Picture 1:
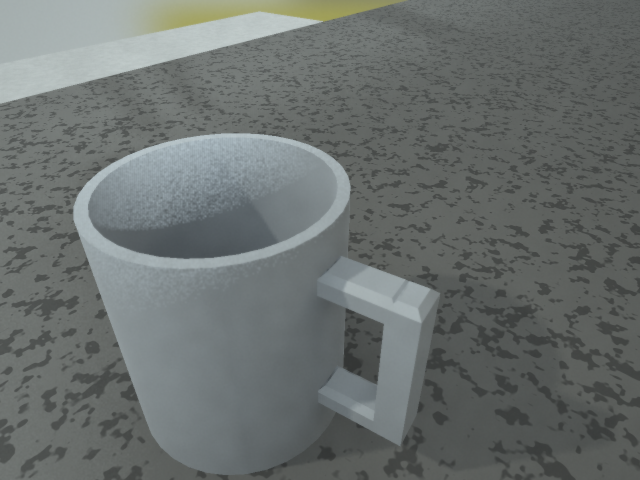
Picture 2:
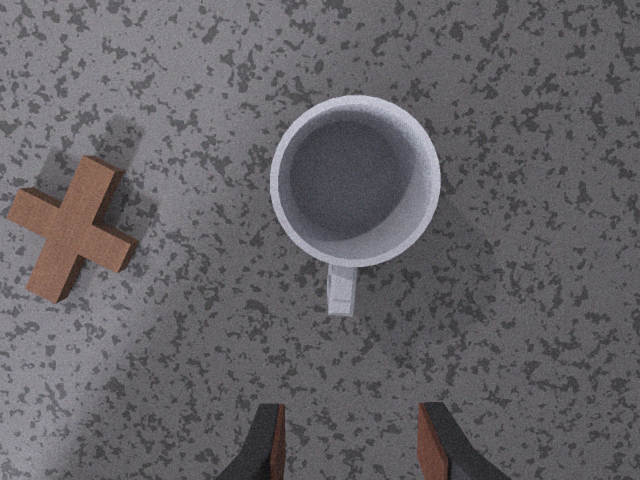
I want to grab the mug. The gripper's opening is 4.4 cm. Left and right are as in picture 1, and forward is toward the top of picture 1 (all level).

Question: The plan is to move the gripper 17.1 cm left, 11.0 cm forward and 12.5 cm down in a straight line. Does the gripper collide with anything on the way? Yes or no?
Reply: Yes
